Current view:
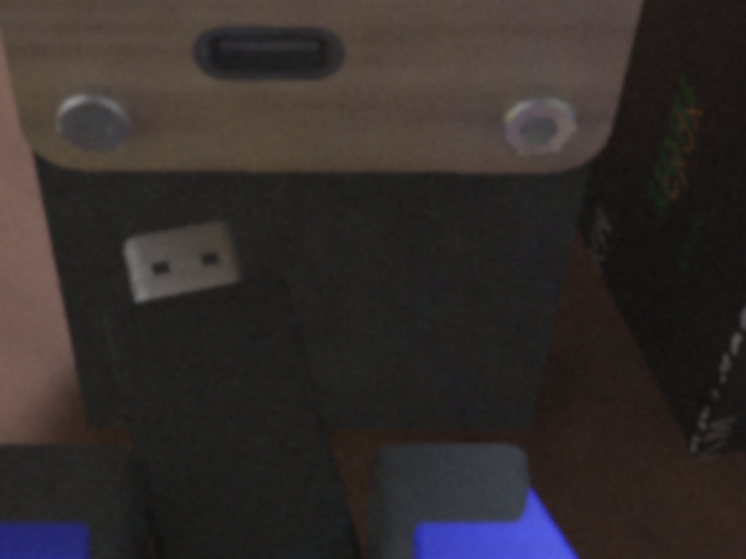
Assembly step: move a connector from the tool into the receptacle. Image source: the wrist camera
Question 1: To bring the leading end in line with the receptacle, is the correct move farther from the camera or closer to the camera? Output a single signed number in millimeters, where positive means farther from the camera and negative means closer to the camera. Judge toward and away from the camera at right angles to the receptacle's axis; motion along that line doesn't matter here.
-15.0
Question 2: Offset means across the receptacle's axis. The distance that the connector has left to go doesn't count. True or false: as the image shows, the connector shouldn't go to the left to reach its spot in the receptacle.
True
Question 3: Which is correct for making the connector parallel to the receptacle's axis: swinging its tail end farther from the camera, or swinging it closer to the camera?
Closer
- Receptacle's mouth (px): (268, 53)
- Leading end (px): (177, 235)
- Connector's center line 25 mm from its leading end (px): (251, 538)
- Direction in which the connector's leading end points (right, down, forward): [-0.24, -0.90, 0.38]
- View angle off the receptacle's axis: 39°
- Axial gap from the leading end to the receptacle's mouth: 2.8 mm
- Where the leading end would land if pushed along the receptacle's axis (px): (179, 208)
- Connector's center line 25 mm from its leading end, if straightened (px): (158, 516)
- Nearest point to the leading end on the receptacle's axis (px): (268, 81)
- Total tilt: 17°
